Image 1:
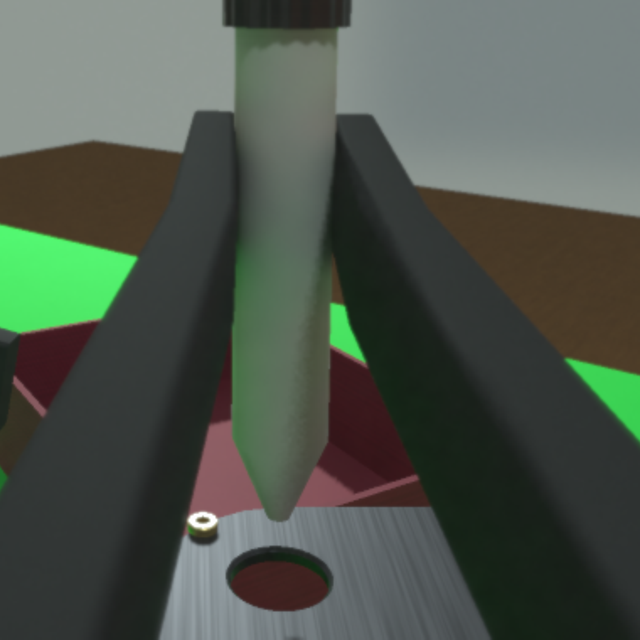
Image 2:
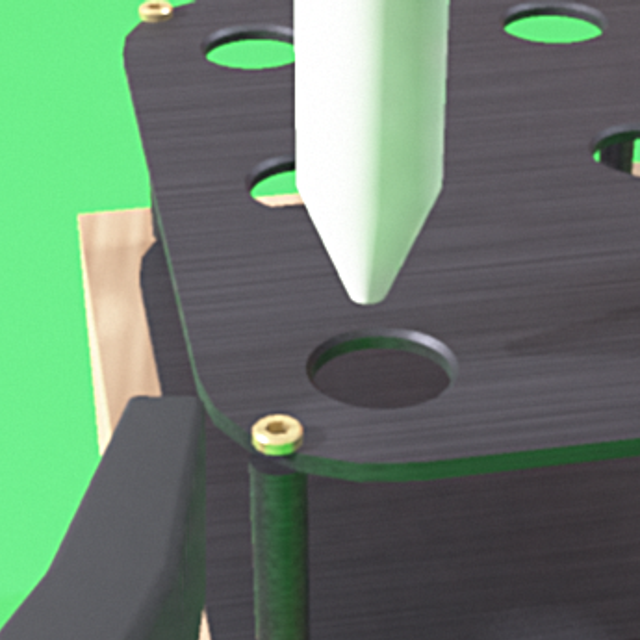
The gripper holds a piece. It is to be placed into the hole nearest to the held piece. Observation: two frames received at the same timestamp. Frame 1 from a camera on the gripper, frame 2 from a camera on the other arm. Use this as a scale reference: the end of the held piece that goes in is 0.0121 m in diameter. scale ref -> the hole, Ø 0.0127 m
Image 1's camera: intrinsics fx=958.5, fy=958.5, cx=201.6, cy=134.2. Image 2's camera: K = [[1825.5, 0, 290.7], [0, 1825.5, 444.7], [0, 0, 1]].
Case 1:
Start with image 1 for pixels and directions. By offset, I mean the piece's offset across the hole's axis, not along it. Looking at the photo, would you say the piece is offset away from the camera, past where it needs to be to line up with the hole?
Yes
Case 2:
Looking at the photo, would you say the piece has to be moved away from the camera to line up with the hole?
No
